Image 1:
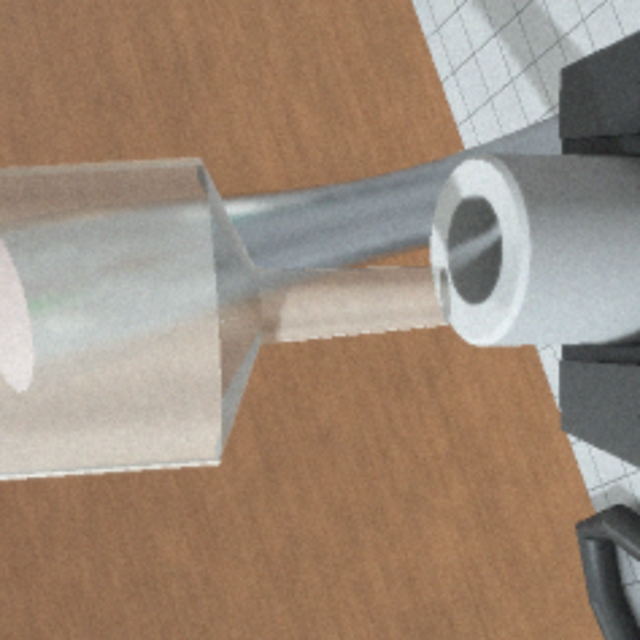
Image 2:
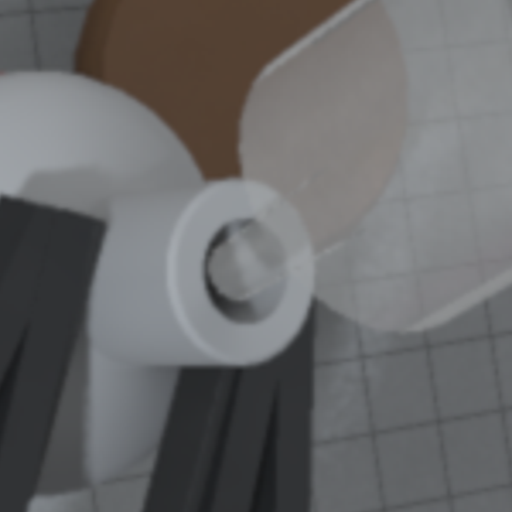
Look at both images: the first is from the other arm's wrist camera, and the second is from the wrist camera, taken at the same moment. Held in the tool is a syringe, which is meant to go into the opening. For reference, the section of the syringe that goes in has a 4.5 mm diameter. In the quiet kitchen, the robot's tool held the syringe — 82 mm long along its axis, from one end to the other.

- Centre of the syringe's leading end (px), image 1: x=445, y=295
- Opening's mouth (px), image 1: x=474, y=249
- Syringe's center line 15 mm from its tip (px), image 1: x=202, y=310
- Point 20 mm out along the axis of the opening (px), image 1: x=176, y=249
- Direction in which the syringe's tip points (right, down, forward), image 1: [0.99, -0.06, 0.10]
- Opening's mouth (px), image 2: x=246, y=271
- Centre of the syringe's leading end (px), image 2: x=232, y=273
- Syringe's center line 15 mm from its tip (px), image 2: x=372, y=181
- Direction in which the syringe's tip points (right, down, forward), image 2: [-0.59, 0.46, 0.67]
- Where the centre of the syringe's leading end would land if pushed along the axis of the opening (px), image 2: x=209, y=274
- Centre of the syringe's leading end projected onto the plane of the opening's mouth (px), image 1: x=480, y=295

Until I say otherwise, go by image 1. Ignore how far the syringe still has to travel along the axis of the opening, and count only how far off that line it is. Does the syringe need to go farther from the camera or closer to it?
Farther from the camera, by 0.7 mm.

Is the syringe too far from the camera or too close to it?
Too close to the camera, by 0.7 mm.

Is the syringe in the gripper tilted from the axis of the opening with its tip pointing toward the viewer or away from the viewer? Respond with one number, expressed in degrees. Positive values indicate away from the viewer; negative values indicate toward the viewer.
-19
